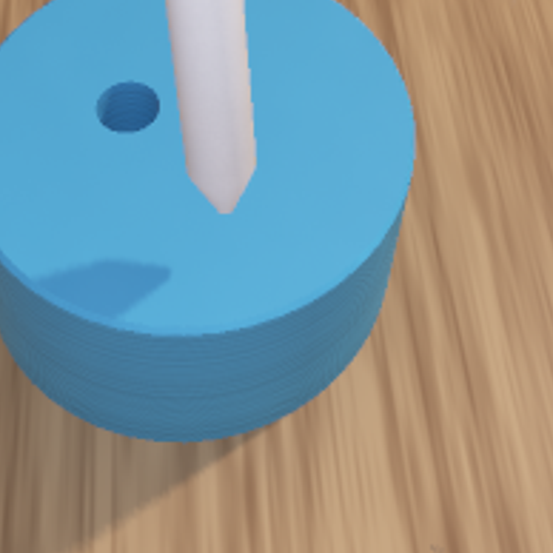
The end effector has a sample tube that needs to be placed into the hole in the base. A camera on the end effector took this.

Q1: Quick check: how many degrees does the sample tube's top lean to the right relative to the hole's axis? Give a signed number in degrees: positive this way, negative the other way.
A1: -4
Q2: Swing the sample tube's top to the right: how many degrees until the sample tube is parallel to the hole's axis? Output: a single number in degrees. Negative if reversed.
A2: 4
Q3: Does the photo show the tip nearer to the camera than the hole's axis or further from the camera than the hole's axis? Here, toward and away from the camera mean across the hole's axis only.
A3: nearer
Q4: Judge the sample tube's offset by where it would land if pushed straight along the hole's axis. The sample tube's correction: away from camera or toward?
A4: Away from the camera.
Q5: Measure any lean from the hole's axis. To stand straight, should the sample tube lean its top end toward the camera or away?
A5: toward
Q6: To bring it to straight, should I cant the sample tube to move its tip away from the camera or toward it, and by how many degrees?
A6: Tip away from the camera, 12°
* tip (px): x=225, y=207
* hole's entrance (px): x=128, y=106
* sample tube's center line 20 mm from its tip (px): x=217, y=126
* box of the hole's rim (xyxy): [95, 81, 159, 132]
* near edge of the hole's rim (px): x=127, y=132
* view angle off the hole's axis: 36°
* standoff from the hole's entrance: 12 mm
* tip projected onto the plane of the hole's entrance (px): x=224, y=243
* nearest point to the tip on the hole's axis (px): x=125, y=69
